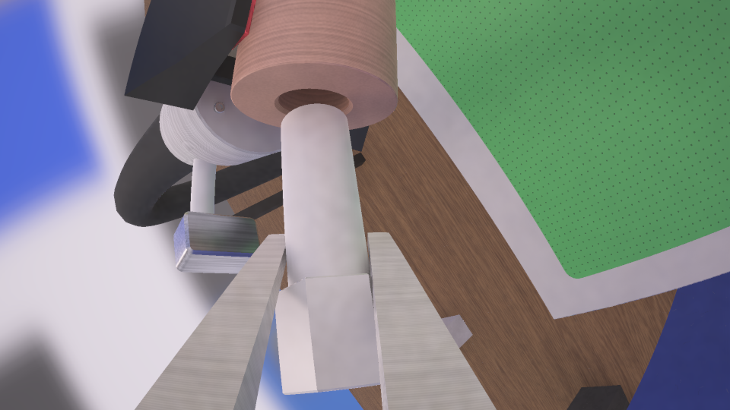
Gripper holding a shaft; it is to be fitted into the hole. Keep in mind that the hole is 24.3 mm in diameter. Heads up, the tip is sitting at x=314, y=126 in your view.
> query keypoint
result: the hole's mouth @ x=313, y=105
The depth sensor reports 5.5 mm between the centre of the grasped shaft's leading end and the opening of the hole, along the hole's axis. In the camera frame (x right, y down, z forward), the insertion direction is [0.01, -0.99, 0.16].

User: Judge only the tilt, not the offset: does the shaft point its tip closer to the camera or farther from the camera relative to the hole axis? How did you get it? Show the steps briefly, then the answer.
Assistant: If it were straight, the shaft would be seen about 70° from end-on
It's seen about 51° from end-on
Its tail end leans 70 - 51 = 19° closer to the camera, so its tip points farther from the camera
Answer: farther
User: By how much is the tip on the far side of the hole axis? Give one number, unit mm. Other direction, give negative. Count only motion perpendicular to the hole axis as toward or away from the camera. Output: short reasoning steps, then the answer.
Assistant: Tip at x=314, y=126, hole at x=313, y=105
Gap along the axis ≈ 5.5 mm
Pushed straight in, it lands at x=315, y=112
Its miss has a component of 6.1 px farther from the camera
Scale that way ≈ 1.12 px/mm
Offset = 6.1 / 1.12 = 5.4 mm
Answer: 5.4
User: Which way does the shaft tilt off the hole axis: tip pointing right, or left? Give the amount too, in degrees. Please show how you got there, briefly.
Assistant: Tip at x=314, y=126
50 mm back along its center line: x=327, y=263
If it were straight, that would be at x=309, y=272
The difference has a component of 17.1 px right
At about 3.25 px/mm, that's 17.1 / 3.25 = 5.3 mm
Its tail end leans asin(5.3 / 50) = 6° that way, so its tip points left
Answer: 6° left
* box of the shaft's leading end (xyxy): [281, 103, 347, 146]
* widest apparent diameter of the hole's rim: 71 px
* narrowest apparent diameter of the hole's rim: 28 px
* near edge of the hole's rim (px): x=314, y=90
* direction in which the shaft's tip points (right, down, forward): [-0.14, -0.88, 0.45]
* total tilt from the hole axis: 20°
